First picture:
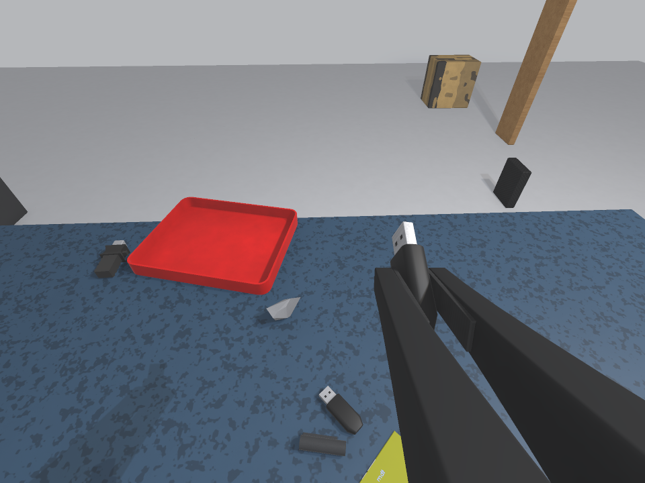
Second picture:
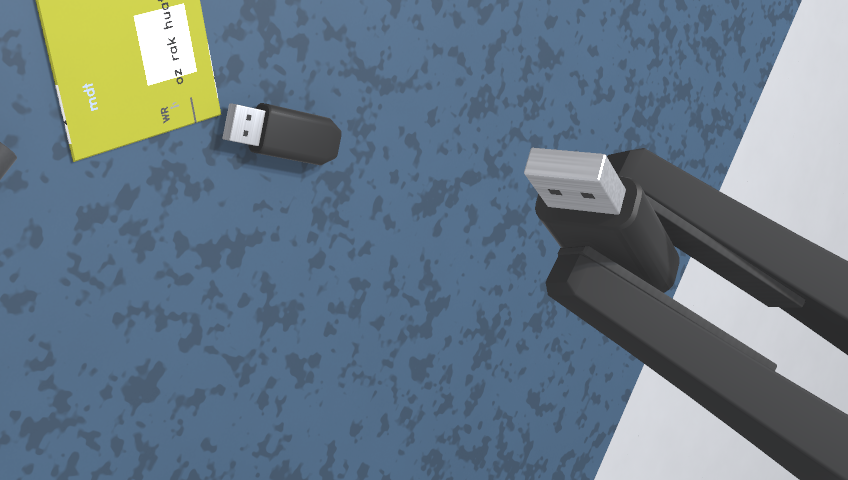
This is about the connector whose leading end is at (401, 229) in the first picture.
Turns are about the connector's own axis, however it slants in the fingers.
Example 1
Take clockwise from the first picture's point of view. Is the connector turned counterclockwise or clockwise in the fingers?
clockwise
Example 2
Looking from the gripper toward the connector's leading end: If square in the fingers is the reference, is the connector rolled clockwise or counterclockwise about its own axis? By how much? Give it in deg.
clockwise, 11.3 degrees
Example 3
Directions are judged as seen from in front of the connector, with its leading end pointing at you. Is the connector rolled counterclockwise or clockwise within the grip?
counterclockwise
